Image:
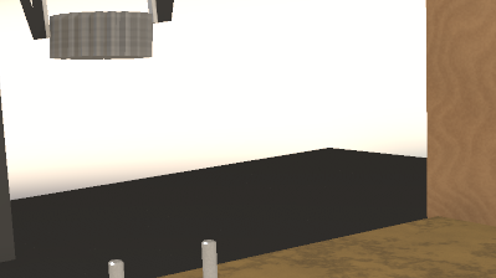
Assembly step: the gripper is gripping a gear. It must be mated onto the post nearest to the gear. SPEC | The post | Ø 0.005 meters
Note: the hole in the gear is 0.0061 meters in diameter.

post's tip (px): [115, 261]
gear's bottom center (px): [100, 57]
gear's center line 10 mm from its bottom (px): [100, 26]
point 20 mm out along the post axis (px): [111, 202]
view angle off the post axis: 74°
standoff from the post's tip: 67.7 mm
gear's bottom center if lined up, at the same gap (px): [101, 57]
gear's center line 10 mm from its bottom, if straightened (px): [98, 26]
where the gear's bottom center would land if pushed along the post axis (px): [114, 257]
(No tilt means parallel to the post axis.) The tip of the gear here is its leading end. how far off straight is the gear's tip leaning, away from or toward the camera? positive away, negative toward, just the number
-3°
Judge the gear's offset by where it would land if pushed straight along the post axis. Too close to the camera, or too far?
Too far.
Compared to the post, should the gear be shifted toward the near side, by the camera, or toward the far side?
Toward the near side, 4.8 mm.
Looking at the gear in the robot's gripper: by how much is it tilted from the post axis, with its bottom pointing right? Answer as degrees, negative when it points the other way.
-4
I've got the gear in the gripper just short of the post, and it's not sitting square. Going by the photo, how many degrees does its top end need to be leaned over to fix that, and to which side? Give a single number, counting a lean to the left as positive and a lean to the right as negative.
4°
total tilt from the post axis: 5°
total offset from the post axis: 4.8 mm
